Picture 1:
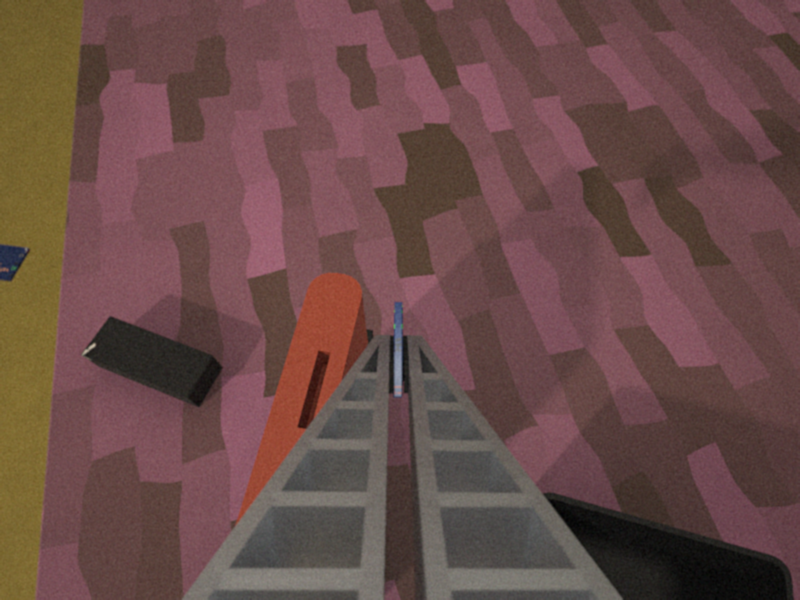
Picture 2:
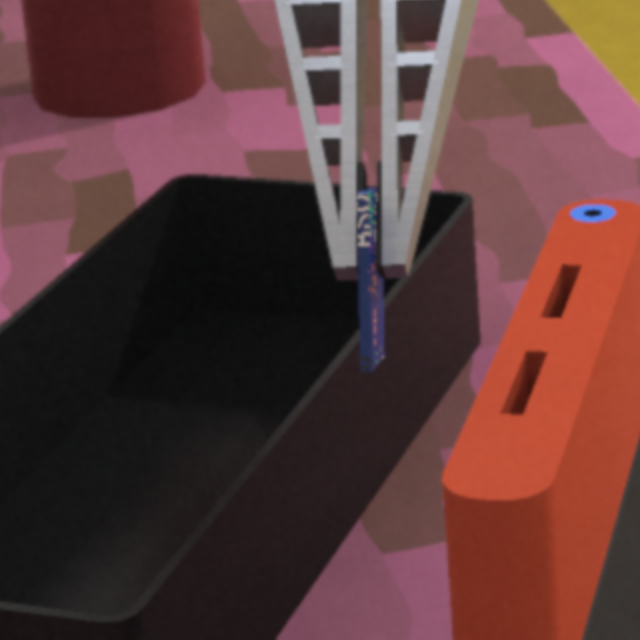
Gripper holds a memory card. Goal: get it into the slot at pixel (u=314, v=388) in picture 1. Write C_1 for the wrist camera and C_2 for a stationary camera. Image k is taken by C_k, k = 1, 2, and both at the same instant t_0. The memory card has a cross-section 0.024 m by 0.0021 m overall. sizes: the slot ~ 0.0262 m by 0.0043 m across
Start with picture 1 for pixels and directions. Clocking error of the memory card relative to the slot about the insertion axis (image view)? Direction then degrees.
CCW 10 deg

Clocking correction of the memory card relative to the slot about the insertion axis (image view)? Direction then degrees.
CW 10 deg

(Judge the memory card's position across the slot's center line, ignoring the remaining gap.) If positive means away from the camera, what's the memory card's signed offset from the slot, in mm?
+2 mm

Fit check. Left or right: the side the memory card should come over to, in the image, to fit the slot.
Left

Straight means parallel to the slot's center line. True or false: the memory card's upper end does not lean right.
true

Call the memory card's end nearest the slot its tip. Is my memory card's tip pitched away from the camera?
Yes.

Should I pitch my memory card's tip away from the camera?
No.
